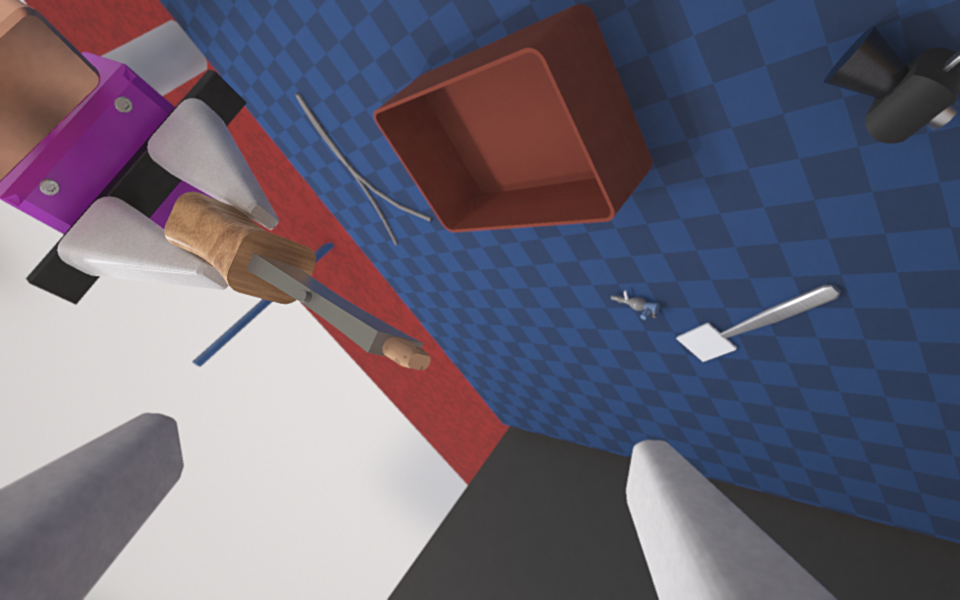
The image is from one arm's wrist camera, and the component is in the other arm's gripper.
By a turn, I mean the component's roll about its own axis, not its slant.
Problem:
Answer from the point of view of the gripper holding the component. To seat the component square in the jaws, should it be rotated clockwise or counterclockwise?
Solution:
counterclockwise
